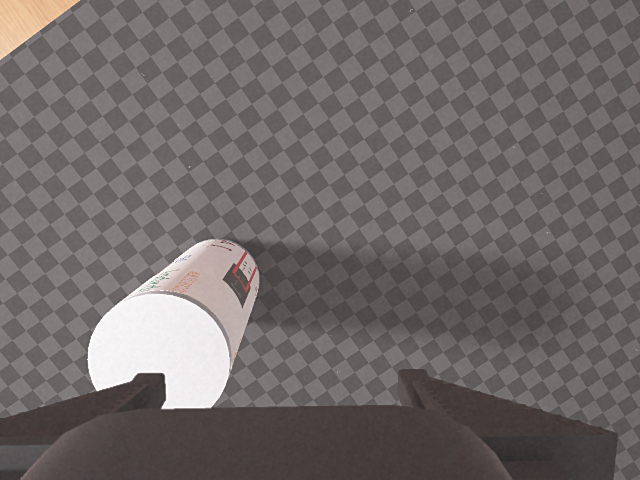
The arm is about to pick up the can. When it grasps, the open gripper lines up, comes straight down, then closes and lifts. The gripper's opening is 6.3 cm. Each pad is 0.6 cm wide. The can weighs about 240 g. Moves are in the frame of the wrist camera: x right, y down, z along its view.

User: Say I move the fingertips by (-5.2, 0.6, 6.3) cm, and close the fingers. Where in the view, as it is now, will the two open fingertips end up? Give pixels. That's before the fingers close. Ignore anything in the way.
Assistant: (84, 354) and (244, 352)

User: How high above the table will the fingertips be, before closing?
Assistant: 12.3 cm

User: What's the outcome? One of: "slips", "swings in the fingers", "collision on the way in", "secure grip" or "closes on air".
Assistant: secure grip

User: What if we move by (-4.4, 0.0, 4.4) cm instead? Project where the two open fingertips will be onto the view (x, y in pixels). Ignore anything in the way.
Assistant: (80, 350) and (256, 348)

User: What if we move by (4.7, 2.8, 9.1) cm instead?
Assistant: (332, 389) and (469, 387)

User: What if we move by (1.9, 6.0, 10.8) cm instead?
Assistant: (274, 444) and (402, 442)
